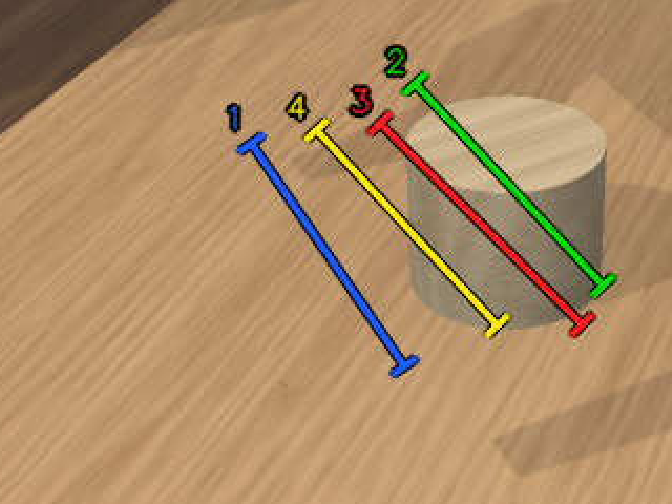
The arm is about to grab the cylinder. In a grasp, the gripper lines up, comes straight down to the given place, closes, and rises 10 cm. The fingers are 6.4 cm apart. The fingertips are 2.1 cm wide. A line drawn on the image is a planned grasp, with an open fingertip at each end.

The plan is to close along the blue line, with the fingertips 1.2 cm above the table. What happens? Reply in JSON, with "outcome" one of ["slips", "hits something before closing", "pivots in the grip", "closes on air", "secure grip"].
{"outcome": "closes on air"}
